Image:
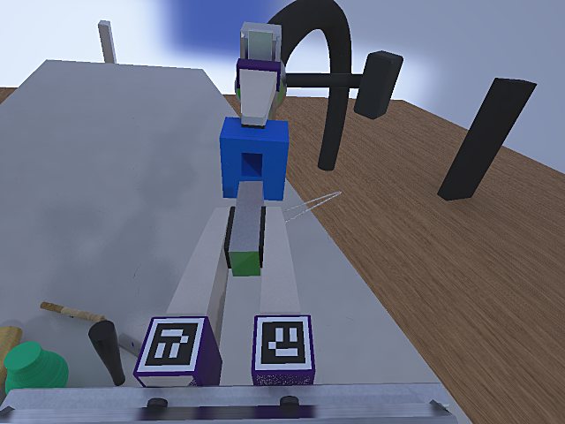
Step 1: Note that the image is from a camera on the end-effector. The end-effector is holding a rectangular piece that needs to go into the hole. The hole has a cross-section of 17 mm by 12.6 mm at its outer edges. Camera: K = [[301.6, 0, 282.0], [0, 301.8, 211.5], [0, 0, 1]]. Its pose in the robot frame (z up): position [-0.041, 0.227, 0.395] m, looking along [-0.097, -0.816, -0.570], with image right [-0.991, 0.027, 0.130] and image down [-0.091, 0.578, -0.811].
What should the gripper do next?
Twist the rectangular piece 5 degrees clockwise, as seen from its tail end. Move the rectangular piece 2 mm left and 1 mm farther from the camera. Then guide it straight in.
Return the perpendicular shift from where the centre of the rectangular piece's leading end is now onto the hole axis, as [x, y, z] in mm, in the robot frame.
[2.0, -0.1, -0.8]
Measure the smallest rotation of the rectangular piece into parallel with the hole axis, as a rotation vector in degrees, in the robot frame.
[0, 0, 0]
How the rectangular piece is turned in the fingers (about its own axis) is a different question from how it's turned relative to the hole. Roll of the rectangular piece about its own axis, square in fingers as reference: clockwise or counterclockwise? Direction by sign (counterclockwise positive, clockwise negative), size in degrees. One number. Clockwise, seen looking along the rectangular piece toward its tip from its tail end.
0
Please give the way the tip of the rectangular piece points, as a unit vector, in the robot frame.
[0.00, -0.99, 0.11]
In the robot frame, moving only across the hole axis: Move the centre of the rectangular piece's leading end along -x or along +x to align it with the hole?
+x
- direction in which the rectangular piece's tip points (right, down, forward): [-0.01, -0.67, 0.75]
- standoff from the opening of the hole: 29 mm
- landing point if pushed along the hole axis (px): [255, 164]
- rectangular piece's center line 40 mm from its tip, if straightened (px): [246, 249]
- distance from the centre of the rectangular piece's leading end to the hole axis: 2 mm
